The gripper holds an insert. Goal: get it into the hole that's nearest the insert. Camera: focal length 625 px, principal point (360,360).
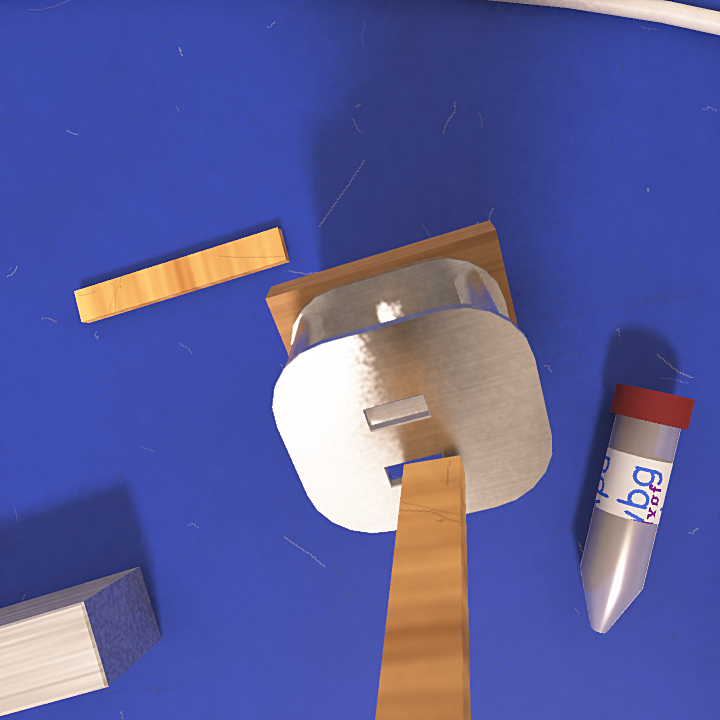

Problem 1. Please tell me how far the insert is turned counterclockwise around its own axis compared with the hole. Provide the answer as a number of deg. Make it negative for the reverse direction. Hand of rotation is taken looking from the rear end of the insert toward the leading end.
-0.6

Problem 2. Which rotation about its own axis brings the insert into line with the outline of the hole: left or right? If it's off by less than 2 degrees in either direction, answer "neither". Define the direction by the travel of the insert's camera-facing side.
neither

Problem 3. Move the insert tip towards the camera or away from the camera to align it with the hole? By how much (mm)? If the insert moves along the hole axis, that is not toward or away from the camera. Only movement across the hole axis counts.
away, 1 mm

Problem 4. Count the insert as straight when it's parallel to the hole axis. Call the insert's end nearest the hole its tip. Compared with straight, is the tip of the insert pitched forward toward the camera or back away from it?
The tip is pitched forward toward the camera.

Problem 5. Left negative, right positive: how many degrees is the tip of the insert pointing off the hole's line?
6.4°

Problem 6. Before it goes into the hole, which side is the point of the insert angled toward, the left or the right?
It's angled toward the right.

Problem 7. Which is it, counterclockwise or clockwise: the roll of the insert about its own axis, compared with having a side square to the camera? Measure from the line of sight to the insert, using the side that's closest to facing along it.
counterclockwise

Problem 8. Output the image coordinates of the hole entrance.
(416,470)

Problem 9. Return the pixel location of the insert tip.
(434,469)

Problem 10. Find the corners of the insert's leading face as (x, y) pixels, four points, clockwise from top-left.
(403,464), (459,455), (465,473), (409,482)

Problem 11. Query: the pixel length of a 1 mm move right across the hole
6.1

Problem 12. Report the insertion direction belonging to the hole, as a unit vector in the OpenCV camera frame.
[0.02, -0.44, 0.90]

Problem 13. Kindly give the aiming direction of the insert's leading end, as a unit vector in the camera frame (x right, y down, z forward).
[0.13, -0.47, 0.87]

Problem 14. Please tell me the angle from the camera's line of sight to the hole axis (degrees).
36.3 degrees

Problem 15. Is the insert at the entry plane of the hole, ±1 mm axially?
yes

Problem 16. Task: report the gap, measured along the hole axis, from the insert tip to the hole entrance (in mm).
1 mm

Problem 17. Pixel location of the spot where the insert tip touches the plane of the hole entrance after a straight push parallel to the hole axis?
(433,466)

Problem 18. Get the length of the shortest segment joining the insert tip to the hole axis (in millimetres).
3 mm
